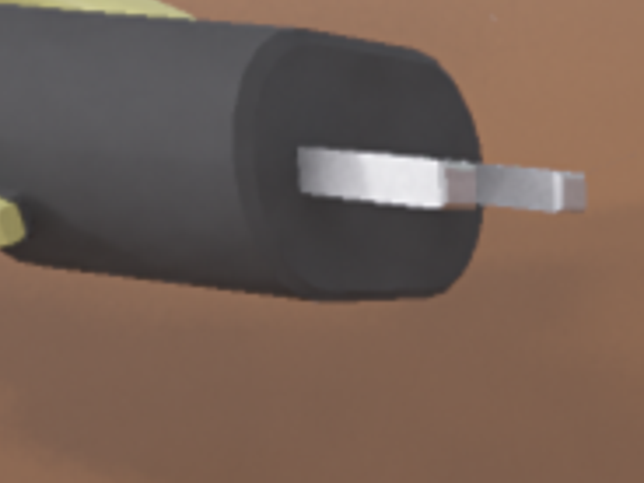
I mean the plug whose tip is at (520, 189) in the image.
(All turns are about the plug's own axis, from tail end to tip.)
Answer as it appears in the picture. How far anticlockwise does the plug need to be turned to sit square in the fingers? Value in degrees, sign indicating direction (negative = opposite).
19
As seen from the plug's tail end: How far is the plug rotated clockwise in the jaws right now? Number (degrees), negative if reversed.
-19
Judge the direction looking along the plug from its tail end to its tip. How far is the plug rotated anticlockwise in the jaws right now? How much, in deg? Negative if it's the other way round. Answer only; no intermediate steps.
19
